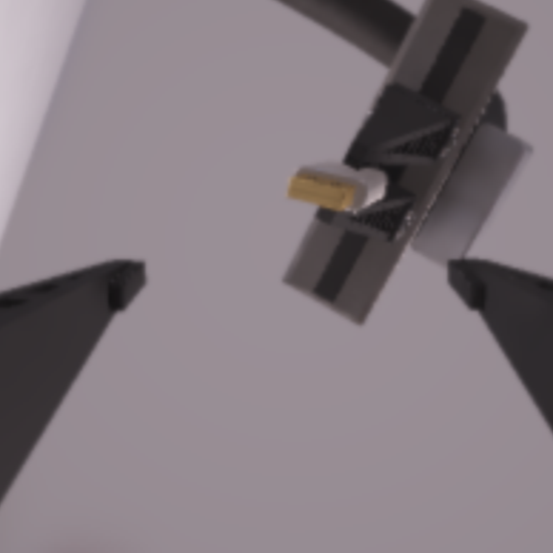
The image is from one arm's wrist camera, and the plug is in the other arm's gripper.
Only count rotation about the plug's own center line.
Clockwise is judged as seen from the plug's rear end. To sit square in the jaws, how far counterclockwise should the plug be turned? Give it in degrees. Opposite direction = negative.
15
